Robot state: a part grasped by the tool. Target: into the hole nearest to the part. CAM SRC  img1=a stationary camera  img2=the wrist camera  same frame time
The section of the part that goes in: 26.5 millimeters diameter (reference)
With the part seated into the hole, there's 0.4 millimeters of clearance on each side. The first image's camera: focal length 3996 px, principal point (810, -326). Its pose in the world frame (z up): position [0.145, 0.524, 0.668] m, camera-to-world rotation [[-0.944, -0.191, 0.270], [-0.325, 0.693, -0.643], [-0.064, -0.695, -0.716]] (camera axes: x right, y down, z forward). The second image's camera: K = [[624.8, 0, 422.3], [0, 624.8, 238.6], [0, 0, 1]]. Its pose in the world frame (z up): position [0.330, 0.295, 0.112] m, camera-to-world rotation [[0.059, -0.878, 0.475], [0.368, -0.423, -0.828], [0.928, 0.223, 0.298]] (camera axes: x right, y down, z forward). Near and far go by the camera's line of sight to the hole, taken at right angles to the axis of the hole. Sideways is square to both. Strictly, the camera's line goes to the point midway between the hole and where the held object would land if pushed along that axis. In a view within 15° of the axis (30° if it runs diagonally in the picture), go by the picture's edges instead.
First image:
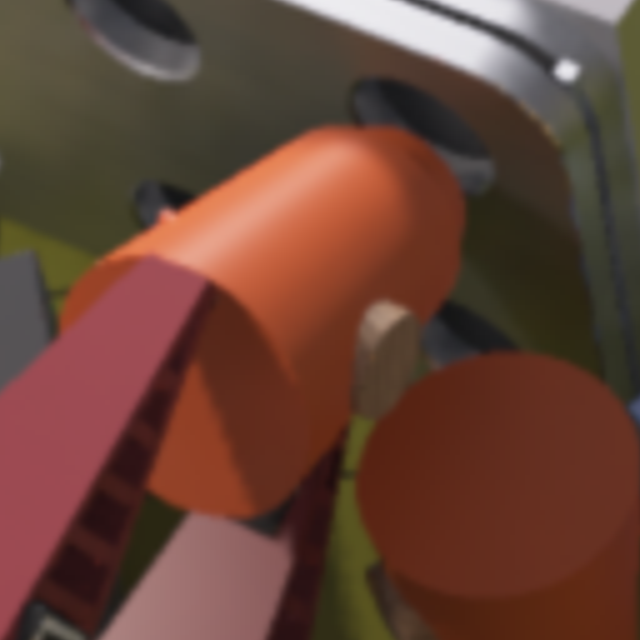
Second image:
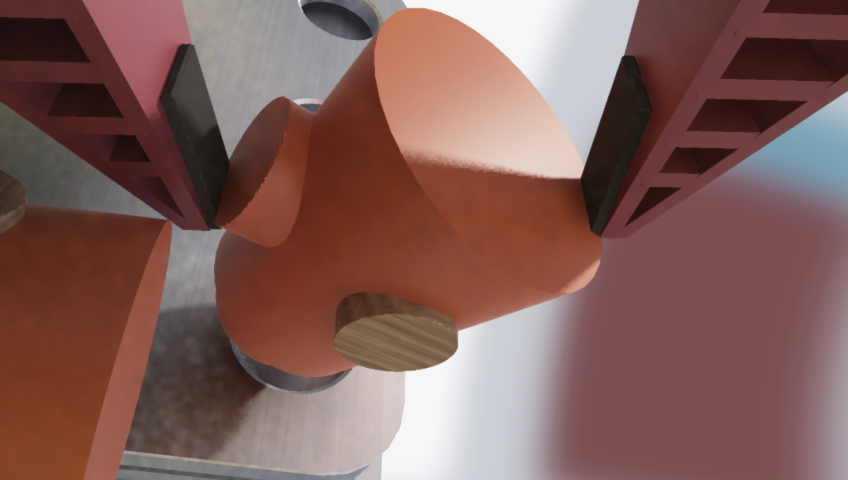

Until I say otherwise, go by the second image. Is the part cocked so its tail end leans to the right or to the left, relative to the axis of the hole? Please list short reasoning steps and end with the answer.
Tip at (272, 307)
50 mm back along its center line: (437, 189)
If it were straight, that would be at (338, 148)
The difference has a component of 108.8 px to the right
At about 6.54 px/mm, that's 108.8 / 6.54 = 16.6 mm
Its tail end leans asin(16.6 / 50) = 19° that way, so its tip points to the left
Answer: Right
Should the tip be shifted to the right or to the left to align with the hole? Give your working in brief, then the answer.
Tip at (272, 307), hole at (298, 330)
Gap along the axis ≈ 7.2 mm
Pushed straight in, it lands at (266, 323)
Its miss has a component of 31.7 px to the left
Scale that way ≈ 4.65 px/mm
Offset = 31.7 / 4.65 = 6.8 mm
Answer: Right
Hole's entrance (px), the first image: (420, 136)
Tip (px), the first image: (402, 192)
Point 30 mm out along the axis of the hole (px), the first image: (325, 268)
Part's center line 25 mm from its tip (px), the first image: (320, 265)
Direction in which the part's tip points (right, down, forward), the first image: [0.46, -0.38, 0.80]
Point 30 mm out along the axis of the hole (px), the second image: (334, 257)
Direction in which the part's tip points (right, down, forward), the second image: [-0.67, 0.44, 0.60]
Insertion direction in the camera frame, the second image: [-0.37, 0.55, 0.75]
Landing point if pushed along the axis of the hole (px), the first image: (424, 161)
